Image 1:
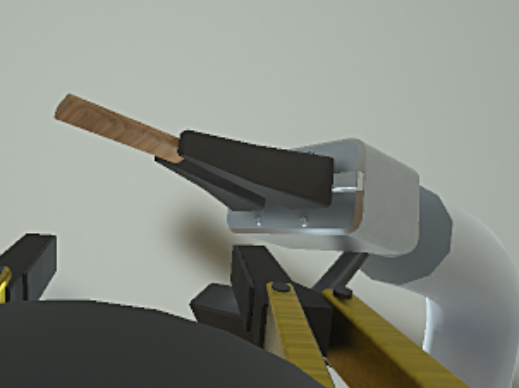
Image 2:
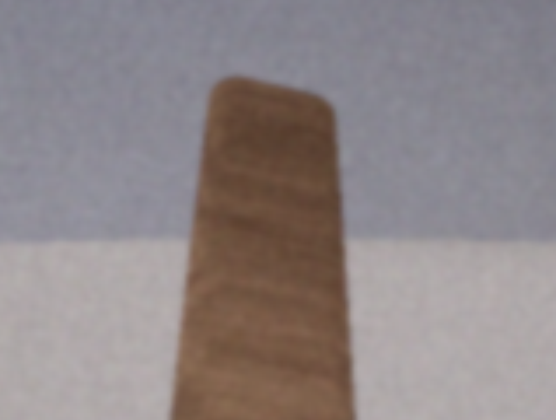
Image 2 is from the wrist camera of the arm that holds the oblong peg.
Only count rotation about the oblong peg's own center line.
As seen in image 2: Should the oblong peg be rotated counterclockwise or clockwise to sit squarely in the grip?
Counterclockwise
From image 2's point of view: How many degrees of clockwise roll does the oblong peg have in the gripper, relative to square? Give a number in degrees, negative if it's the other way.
16.1
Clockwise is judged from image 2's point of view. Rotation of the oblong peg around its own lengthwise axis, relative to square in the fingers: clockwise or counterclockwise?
Clockwise
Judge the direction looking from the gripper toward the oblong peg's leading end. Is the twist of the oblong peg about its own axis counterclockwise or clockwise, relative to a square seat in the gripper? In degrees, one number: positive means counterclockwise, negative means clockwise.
-16.1
